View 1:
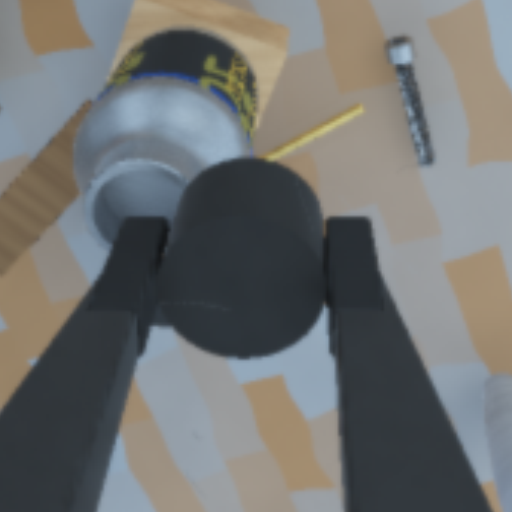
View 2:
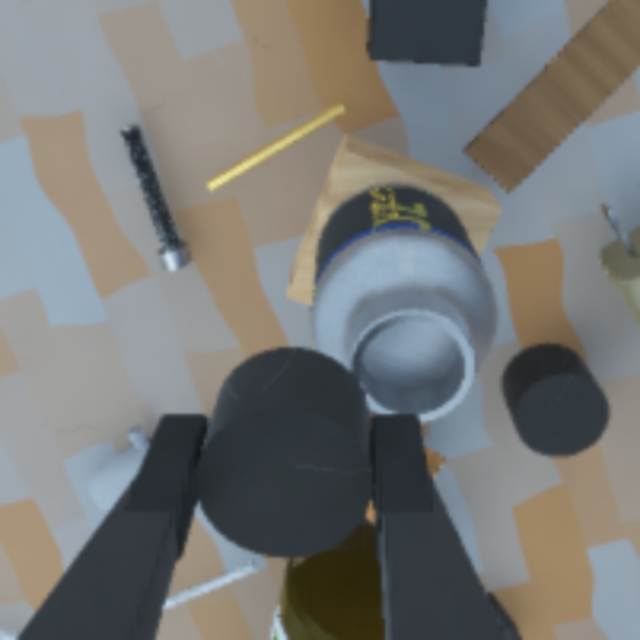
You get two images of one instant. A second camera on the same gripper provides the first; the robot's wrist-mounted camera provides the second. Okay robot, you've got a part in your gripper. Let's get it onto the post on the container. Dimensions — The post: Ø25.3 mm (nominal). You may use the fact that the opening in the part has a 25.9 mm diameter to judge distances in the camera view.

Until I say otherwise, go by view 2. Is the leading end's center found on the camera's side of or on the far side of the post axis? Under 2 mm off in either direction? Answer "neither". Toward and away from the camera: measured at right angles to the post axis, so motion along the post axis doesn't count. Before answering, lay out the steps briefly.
View 2: leading end at (292, 415), post at (412, 369)
View 1: leading end at (249, 221), post at (142, 214)
Let g be the gap along the axis, d the offset away from view 2's camera, and s the offset to the right in view 2
s ≈ -23.3 mm
In view 2 it looks 4.6 mm out along the axis: 0.52 g + 0.85 d + 0.13 s = 4.6
In view 1 it looks -4.8 mm out along the axis: 0.59 g - 0.75 d + 0.31 s = -4.8
Solving: g = 8.7 mm, d = 3.6 mm
Answer: Far side

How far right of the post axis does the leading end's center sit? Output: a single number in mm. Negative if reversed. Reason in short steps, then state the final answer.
Leading end at (292, 415), post at (412, 369)
Gap along the axis ≈ 8.9 mm
Pushed straight on, it lands at (295, 388)
Its miss has a component of 118.0 px left
Scale that way ≈ 5.06 px/mm
Offset = 118.0 / 5.06 = 23.3 mm
Answer: -23.3
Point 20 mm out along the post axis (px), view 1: (117, 279)
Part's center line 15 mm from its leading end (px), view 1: (243, 273)
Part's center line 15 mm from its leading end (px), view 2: (286, 468)
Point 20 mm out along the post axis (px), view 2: (423, 431)
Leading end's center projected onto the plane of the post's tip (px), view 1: (252, 196)

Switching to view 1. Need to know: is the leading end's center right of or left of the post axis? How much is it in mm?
Right, 21.4 mm

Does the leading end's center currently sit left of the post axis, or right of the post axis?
Right
